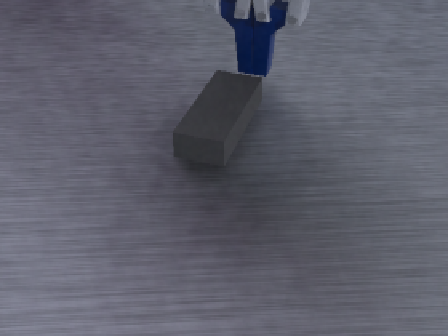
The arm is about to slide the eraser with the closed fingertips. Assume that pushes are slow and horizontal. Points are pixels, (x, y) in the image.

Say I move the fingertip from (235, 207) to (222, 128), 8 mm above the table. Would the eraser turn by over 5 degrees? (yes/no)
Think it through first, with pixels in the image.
In the image, it goes mostly up.
The center of mass is at (220, 115).
The push's line passes through the center of mass.
Pushing up, through the center of mass, slides it with almost no turn.
Answer: no
